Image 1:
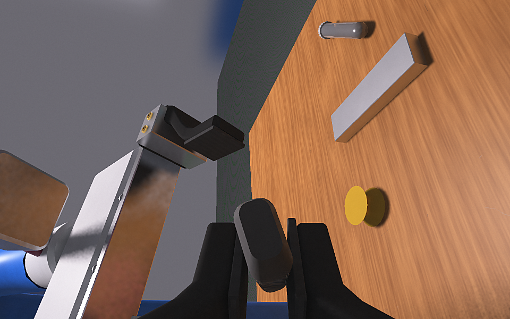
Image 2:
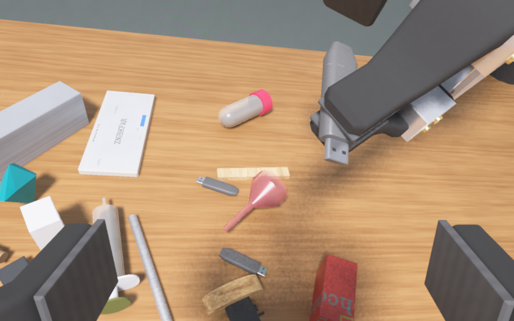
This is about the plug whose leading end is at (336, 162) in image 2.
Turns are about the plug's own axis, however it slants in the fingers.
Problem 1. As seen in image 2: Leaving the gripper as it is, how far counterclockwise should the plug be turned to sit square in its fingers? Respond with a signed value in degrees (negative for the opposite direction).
19
